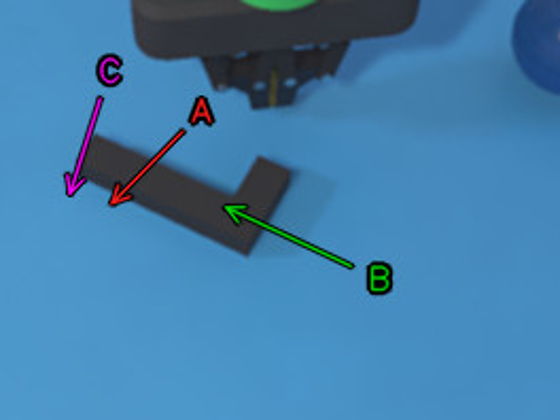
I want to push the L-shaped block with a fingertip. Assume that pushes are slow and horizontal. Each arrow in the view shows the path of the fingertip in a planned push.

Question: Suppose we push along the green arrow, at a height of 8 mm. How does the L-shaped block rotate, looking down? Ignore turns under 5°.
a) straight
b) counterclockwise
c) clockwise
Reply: a
